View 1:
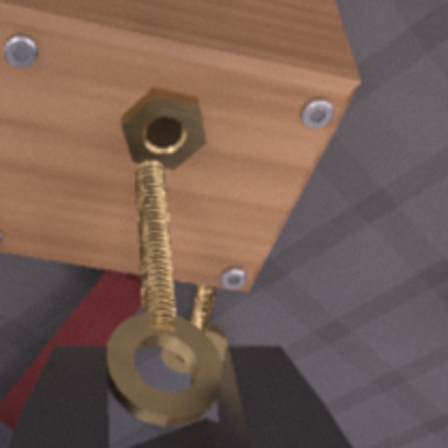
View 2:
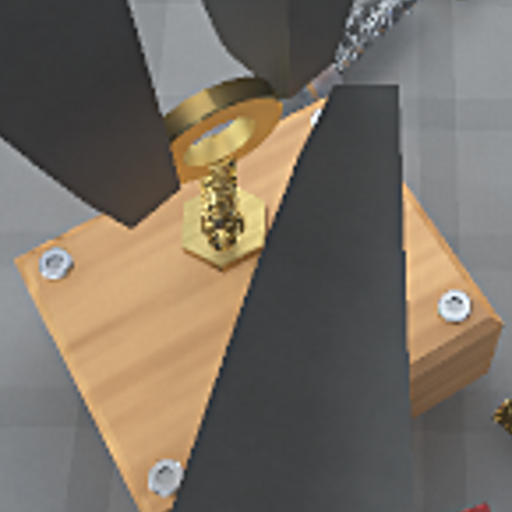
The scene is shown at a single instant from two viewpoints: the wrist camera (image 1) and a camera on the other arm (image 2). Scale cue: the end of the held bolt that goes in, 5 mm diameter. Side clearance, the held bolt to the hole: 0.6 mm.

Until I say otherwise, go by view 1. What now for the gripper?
Tilt the held bolt's back end 8 degrees nearer to the camera, pivoting on its tip. Move the held bolt 2.9 mm to the right and 3.2 mm nearer to the camera. Then slide it straight in.
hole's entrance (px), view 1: (164, 135)
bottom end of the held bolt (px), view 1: (149, 170)
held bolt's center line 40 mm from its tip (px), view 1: (163, 380)
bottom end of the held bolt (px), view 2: (223, 236)
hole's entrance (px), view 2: (223, 223)
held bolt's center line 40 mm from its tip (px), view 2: (213, 125)
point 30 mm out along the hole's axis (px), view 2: (194, 127)
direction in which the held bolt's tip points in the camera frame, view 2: [-0.10, 0.37, 0.92]
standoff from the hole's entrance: 4.4 mm
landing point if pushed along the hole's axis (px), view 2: (226, 248)
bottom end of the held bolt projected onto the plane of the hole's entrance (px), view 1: (148, 153)
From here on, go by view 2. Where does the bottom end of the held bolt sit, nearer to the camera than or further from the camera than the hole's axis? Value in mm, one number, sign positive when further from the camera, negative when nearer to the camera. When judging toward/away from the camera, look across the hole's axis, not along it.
-4.3
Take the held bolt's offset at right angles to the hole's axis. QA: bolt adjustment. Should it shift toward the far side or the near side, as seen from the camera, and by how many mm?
Far side, 4.3 mm
